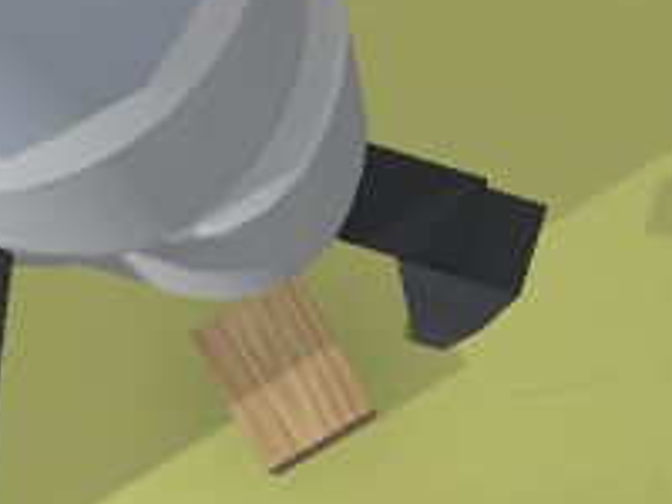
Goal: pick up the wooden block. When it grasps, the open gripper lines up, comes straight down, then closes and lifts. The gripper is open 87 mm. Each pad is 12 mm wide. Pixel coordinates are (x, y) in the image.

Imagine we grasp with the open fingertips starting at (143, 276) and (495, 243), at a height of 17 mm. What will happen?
A finger catches its edge, and pushes it aside.
